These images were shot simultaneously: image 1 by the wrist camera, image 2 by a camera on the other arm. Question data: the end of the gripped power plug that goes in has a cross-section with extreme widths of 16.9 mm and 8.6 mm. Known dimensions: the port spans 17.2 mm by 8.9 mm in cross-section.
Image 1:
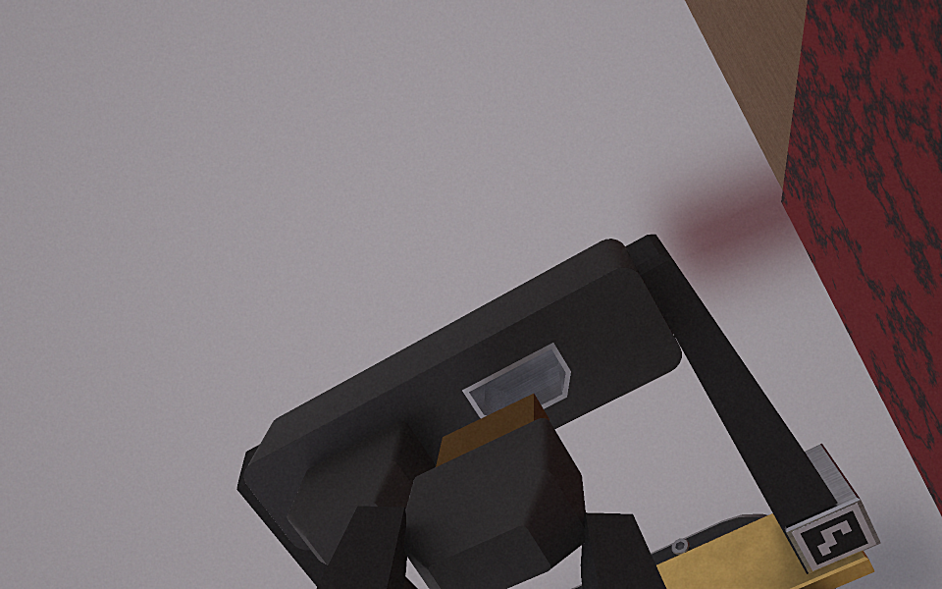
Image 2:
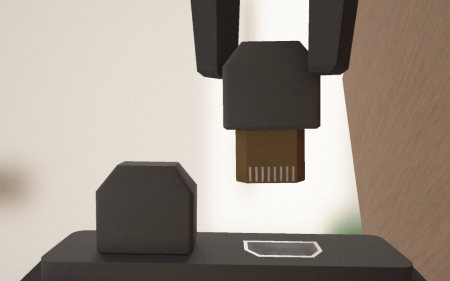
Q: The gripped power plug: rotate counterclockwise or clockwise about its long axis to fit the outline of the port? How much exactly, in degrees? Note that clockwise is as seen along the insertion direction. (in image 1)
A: Counterclockwise, 0.9 degrees
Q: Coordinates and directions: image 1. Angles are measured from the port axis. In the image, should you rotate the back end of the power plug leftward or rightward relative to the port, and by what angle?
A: Rightward, 2.2°
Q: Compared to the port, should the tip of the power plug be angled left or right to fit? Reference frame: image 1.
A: Left.
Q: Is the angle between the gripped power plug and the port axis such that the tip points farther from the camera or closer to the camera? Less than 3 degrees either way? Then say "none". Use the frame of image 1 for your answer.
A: none
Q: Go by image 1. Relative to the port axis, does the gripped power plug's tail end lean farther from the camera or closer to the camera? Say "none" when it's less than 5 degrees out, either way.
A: none
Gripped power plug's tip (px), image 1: [500, 435]
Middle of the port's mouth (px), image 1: [521, 389]
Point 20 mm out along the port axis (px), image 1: [524, 445]
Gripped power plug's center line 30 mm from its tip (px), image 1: [490, 550]
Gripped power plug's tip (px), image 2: [270, 180]
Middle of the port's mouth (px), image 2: [282, 248]
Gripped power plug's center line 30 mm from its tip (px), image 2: [269, 58]
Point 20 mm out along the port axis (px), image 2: [284, 168]
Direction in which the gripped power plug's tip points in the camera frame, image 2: [0.01, 1.00, 0.05]
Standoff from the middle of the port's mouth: 16.6 mm
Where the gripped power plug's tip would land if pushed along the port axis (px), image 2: [268, 246]
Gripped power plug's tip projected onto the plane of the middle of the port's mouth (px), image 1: [501, 390]
